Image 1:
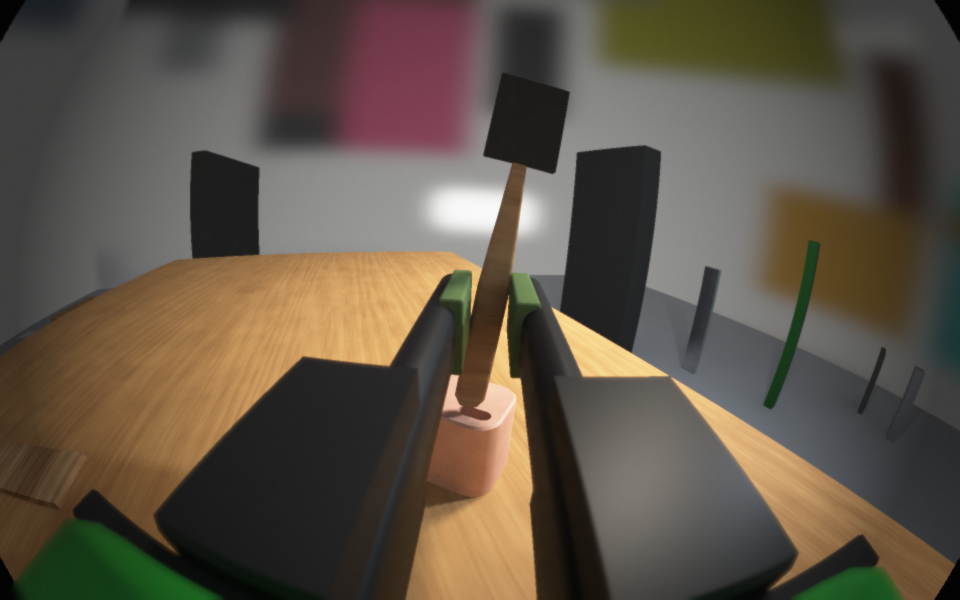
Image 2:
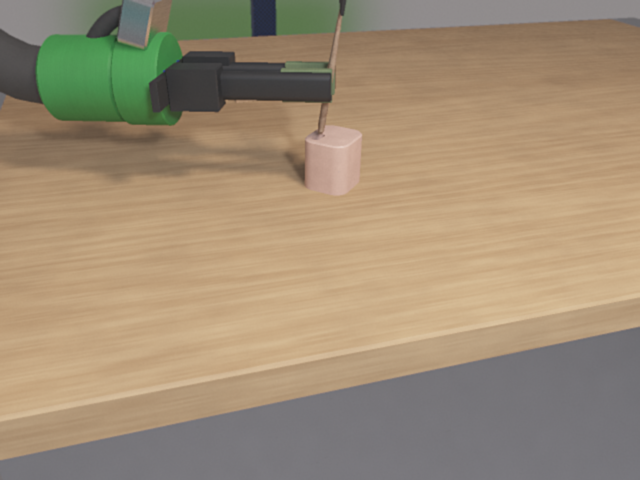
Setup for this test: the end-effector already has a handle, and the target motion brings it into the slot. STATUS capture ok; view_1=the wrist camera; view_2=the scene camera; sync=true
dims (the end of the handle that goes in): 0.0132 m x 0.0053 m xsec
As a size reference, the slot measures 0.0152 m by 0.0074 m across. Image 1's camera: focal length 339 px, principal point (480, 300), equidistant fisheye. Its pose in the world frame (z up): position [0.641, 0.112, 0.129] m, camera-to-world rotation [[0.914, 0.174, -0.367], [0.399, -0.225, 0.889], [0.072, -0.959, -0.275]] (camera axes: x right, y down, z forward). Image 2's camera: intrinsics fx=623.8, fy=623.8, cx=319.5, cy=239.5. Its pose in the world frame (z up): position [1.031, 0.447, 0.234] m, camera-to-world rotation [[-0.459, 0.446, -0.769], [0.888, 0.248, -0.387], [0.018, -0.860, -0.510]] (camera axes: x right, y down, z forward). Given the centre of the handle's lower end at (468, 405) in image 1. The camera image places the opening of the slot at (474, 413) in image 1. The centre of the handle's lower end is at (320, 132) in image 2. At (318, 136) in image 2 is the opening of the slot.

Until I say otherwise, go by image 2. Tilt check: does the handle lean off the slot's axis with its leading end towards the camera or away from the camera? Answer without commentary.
Away
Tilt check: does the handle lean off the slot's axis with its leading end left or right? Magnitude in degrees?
8 degrees left
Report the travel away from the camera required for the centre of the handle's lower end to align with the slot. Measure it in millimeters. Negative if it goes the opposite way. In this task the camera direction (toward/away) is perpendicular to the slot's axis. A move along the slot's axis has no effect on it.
-2.9
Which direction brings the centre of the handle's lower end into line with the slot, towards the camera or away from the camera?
Towards
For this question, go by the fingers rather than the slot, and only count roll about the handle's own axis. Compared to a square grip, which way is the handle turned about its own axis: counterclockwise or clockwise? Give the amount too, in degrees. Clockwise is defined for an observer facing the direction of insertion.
8 degrees counterclockwise
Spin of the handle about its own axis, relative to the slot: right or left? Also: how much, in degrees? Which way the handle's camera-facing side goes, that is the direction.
28 degrees right
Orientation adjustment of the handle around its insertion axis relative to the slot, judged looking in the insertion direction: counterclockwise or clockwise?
clockwise
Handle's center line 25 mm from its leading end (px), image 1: (479, 351)
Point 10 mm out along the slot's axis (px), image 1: (476, 393)
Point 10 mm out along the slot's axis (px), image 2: (318, 125)
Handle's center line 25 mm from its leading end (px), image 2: (324, 105)
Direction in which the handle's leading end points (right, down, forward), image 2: [-0.15, 0.77, 0.62]
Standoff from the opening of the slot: 3.0 mm
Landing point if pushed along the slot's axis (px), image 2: (320, 135)
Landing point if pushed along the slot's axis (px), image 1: (467, 410)
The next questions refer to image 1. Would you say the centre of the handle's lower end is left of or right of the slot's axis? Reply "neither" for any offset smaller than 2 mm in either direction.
Left
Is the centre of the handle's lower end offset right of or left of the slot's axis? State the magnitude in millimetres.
3.0 mm left
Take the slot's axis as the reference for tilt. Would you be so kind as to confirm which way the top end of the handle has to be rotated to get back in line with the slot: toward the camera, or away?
Toward
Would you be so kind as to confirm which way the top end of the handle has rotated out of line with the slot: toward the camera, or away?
Away
